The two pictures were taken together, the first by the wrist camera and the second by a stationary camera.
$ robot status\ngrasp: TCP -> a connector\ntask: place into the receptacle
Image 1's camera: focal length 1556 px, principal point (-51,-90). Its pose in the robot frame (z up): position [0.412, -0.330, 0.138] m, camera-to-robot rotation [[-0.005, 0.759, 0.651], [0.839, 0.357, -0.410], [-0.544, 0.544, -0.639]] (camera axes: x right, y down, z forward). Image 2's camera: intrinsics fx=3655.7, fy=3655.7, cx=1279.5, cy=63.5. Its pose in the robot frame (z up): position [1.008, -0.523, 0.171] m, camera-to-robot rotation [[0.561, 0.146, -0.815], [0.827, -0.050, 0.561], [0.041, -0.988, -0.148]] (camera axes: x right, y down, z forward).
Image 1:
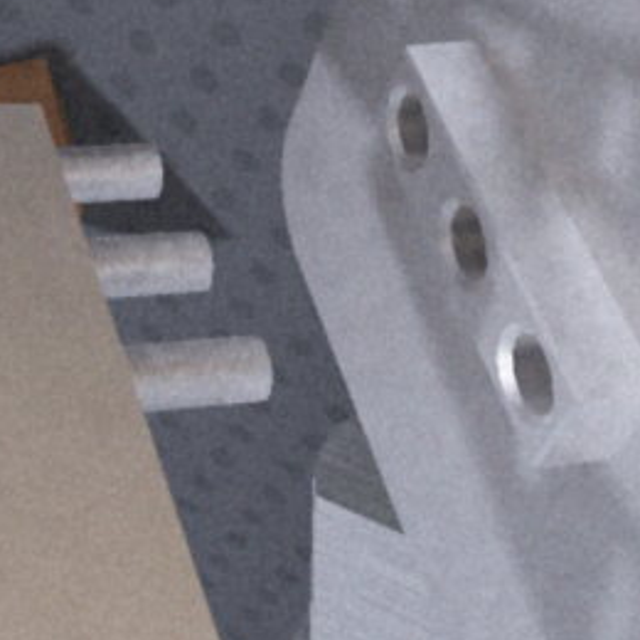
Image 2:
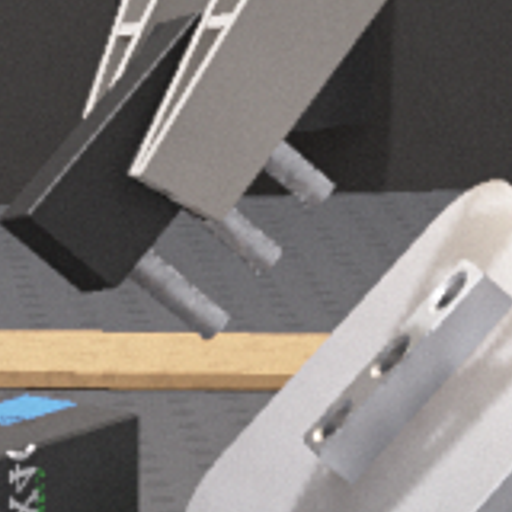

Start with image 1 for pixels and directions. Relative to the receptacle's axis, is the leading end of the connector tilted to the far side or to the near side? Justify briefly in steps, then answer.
Leading end at (200,260)
10 mm back along its center line: (82,269)
If it were straight, that would be at (81,273)
The difference has a component of 1.7 px to the near side
At about 3.18 px/mm, that's 1.7 / 3.18 = 0.5 mm
Its back end leans asin(0.5 / 10) = 3° that way, so its leading end points to the far side
Answer: far side

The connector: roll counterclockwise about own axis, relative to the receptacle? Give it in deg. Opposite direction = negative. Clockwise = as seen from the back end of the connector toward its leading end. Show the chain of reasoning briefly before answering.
Across its leading end, its midline runs from (196,281) to (205,239)
Matched to the receptacle, that would run from (194,276) to (208,245)
So it's rolled about 16° counterclockwise
Answer: 16
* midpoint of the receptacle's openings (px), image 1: (462,244)
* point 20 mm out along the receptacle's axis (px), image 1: (234,268)
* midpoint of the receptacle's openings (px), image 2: (390,355)
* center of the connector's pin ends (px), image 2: (270,261)
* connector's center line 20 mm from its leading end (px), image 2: (161,169)
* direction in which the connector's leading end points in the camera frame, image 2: [0.64, 0.66, 0.39]
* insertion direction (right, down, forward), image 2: [0.61, 0.65, 0.45]
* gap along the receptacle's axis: 22.5 mm
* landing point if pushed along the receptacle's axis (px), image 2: (385,360)
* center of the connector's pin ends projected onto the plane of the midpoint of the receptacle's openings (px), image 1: (456,233)
